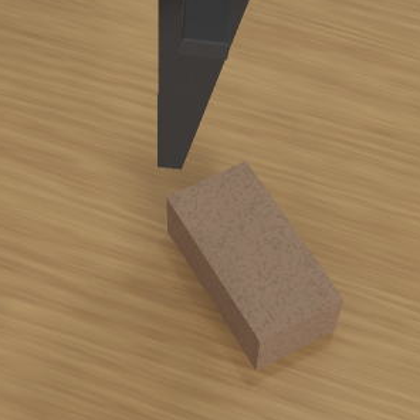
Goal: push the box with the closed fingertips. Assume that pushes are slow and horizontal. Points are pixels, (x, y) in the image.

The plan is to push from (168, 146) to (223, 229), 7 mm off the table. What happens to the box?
It slides along with almost no turn.
